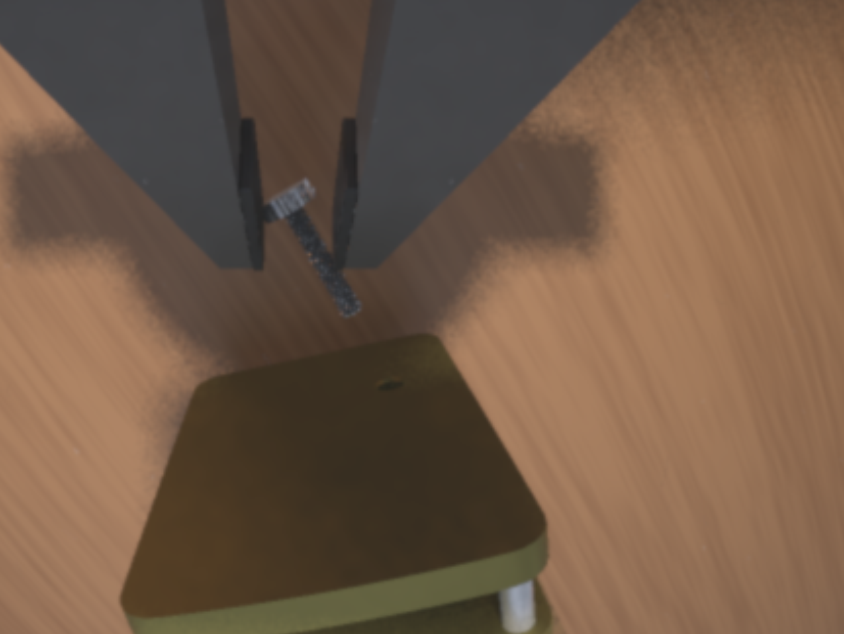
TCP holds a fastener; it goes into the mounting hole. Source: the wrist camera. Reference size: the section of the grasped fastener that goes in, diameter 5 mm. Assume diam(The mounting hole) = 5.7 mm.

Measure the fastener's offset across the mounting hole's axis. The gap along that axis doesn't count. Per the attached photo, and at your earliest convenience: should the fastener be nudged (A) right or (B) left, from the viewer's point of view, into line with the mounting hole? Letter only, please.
A
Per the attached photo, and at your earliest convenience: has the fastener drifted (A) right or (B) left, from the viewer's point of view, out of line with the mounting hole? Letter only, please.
B
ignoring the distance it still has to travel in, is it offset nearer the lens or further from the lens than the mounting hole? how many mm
further from the lens, 2.2 mm
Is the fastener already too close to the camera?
No
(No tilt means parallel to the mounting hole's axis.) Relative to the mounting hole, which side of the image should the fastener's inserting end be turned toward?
Left
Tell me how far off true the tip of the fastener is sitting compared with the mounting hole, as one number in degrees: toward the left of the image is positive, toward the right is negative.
-18°
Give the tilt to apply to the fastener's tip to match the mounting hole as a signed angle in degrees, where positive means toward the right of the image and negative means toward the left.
-18°
